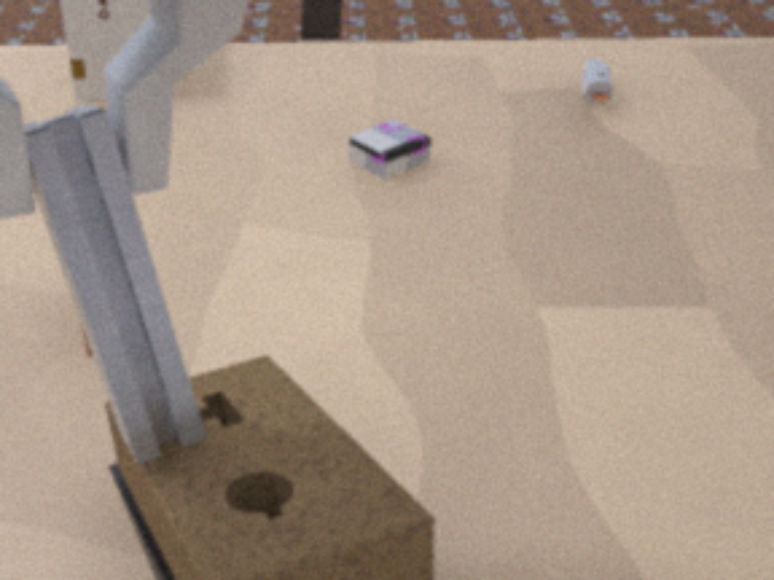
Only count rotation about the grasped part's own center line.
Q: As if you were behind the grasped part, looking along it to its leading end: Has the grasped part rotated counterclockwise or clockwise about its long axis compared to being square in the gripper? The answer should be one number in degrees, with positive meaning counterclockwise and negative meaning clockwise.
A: -3
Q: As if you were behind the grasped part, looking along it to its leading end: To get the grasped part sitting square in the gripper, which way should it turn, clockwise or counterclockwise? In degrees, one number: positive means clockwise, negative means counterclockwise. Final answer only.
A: -3
